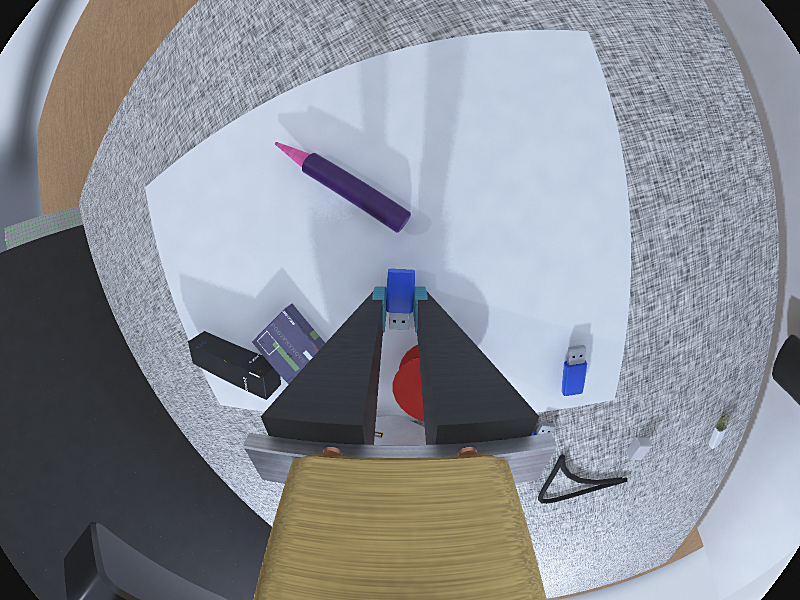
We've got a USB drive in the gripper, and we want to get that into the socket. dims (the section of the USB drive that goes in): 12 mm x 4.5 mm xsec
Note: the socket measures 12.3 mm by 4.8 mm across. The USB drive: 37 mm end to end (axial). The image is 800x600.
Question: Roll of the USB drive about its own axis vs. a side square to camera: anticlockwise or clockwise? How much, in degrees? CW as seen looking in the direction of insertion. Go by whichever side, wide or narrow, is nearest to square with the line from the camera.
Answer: anticlockwise, 1°

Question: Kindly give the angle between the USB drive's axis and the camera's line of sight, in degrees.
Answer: 64°

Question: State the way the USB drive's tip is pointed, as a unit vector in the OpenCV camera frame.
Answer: [-0.05, 0.93, 0.35]

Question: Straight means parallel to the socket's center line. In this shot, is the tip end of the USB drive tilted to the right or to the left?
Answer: It's tilted to the left.

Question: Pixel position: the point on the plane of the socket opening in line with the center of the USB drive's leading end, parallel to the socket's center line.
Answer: (400, 423)

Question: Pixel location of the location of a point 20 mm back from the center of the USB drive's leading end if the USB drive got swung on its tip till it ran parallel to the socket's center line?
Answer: (398, 298)

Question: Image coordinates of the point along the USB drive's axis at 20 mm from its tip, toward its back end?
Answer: (400, 298)

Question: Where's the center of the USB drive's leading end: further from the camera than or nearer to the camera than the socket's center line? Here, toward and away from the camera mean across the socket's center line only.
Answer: further

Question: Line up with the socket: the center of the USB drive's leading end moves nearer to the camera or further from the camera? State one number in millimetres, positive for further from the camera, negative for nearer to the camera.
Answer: -9.9

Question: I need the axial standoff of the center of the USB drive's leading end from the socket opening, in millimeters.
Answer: 82.2 mm

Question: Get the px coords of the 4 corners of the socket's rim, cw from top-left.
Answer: (367, 430), (383, 433), (381, 437), (365, 434)

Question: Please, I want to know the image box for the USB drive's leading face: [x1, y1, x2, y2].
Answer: [388, 326, 408, 330]

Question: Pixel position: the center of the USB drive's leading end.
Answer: (398, 328)

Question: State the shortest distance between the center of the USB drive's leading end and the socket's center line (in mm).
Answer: 22.1 mm
